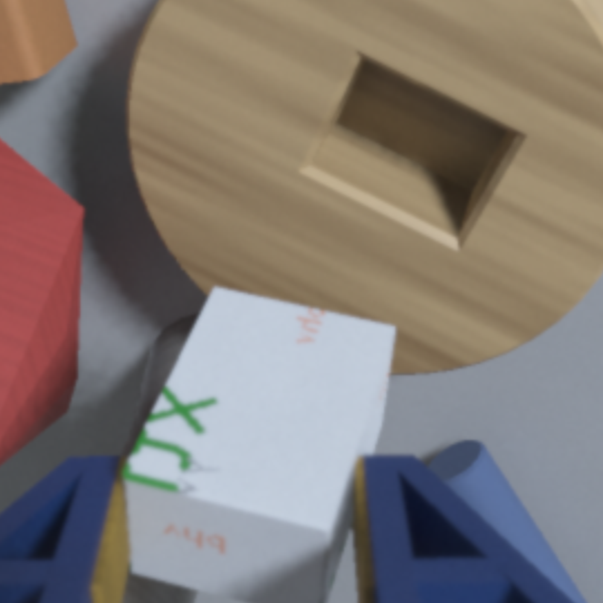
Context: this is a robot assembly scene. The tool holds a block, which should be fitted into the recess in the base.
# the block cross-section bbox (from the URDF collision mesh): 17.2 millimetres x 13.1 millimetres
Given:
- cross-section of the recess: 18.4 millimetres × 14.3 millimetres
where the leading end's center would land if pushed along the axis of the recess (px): (364, 220)

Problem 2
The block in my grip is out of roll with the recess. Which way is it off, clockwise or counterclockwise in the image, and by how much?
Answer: Counterclockwise, by 17°.

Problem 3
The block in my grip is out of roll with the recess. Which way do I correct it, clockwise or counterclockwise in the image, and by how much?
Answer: Clockwise, by 17°.

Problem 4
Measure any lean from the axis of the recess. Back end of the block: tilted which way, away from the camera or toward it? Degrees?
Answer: Away from the camera, 9°

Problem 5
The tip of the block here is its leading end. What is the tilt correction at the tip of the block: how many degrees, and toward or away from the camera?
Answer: 9° away from the camera
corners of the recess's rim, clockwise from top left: (359, 60), (516, 138), (455, 242), (308, 168)

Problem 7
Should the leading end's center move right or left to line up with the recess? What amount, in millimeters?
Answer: right, 1.4 mm

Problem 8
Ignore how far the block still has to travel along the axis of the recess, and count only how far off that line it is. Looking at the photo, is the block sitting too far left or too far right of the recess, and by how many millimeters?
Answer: Too far left, 1.4 mm

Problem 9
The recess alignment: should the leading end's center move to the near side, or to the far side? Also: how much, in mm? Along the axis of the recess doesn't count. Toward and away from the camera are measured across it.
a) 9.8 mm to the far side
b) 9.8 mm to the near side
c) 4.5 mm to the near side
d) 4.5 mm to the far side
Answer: b

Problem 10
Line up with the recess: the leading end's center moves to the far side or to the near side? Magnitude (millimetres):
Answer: near side, 9.8 mm

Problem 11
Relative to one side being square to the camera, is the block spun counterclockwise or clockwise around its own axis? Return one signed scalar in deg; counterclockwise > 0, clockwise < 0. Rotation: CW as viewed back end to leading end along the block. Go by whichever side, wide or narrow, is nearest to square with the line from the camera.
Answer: +12

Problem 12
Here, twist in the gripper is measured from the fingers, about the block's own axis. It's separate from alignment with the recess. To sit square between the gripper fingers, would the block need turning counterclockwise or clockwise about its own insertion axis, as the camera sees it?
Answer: Counterclockwise
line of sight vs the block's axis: 46 degrees
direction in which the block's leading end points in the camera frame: [0.28, -0.65, 0.71]
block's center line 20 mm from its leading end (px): (238, 513)
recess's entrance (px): (408, 154)
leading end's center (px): (301, 354)
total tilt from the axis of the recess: 9 degrees
